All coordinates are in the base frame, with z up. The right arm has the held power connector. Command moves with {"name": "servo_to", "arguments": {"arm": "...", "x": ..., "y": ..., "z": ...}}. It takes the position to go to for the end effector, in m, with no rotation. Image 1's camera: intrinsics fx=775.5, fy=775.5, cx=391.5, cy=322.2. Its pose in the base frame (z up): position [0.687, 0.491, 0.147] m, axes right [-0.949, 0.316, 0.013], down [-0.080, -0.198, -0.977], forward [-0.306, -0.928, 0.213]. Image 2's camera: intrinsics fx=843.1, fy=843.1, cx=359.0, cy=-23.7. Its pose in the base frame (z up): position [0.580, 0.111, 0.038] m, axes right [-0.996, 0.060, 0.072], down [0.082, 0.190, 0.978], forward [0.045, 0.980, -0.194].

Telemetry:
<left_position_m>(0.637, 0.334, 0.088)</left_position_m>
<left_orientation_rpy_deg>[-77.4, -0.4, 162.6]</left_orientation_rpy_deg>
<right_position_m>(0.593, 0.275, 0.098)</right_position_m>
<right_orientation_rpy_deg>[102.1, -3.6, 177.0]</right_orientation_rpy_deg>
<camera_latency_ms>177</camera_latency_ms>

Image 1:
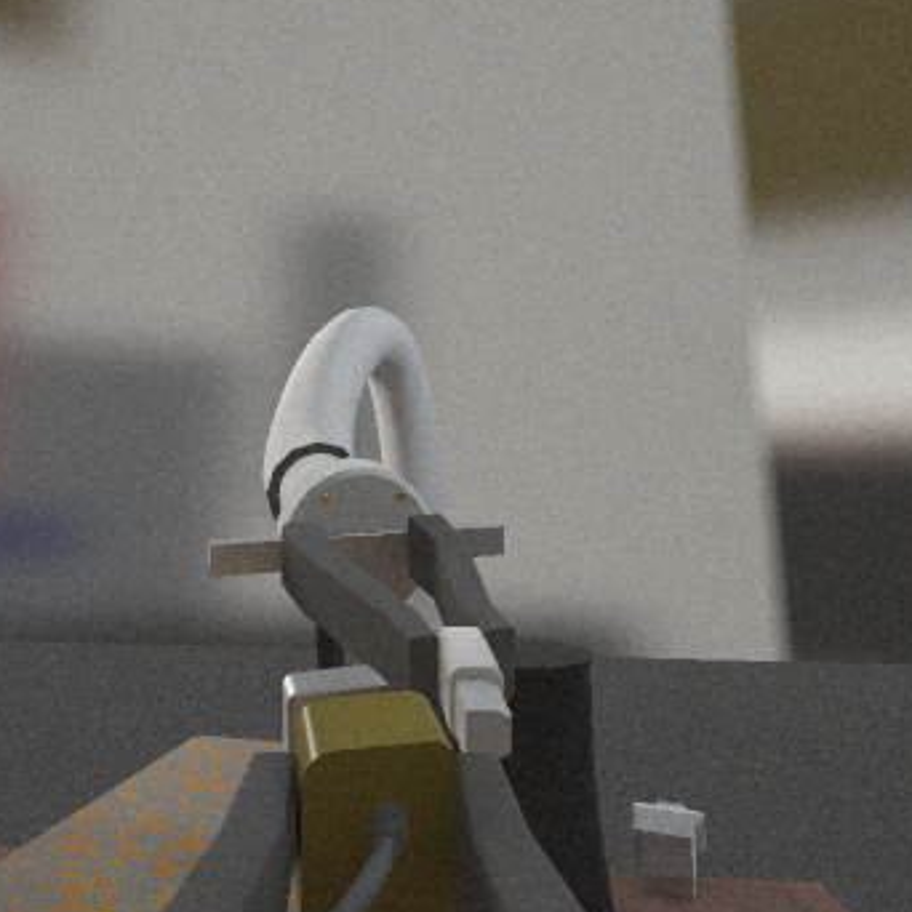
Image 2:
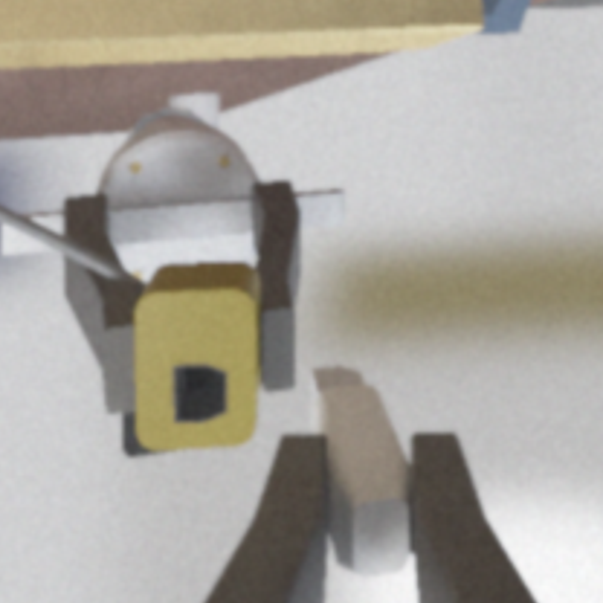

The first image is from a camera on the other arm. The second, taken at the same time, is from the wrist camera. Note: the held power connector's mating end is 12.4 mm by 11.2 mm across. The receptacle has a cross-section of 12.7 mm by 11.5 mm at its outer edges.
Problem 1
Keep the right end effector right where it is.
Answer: {"name": "servo_to", "arguments": {"arm": "right", "x": 0.593, "y": 0.275, "z": 0.098}}
